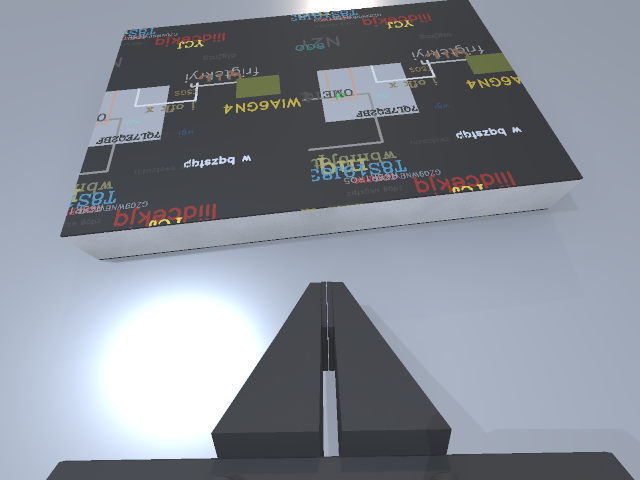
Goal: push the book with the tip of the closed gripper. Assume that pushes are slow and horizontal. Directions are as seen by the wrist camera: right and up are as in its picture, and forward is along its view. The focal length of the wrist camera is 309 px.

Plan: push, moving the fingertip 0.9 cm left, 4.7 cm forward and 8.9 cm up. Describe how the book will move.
It slides along with almost no turn.

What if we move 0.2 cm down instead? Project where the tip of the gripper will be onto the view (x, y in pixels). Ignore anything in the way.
(326, 306)
